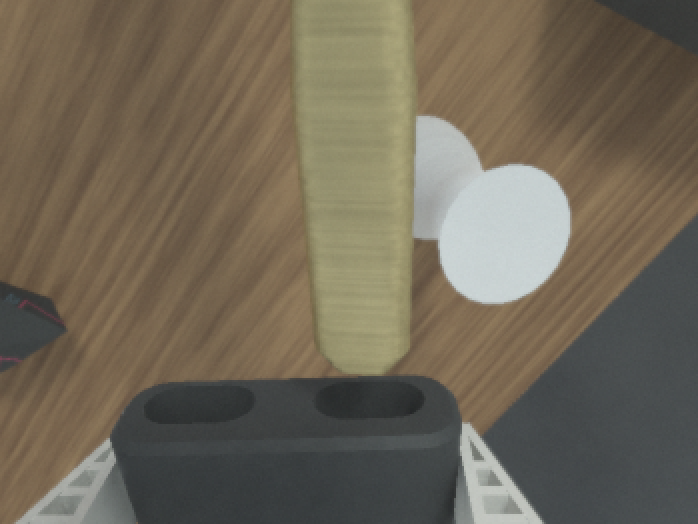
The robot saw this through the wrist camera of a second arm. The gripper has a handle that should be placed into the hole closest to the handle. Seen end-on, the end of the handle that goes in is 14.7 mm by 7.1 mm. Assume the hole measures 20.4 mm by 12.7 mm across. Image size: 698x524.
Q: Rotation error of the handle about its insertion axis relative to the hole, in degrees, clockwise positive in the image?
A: +10

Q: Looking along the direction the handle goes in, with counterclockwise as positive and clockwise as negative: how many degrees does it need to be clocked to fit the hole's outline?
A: 10°

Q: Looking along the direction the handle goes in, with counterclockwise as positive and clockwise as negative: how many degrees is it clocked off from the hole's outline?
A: -10°

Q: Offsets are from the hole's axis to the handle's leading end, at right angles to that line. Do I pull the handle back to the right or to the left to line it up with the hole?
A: right

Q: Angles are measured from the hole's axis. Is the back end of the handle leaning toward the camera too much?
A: Yes

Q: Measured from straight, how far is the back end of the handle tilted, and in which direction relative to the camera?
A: 6°, toward the camera

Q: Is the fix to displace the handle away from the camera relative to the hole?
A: Yes

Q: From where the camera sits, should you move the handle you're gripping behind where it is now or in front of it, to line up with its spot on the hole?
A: Behind
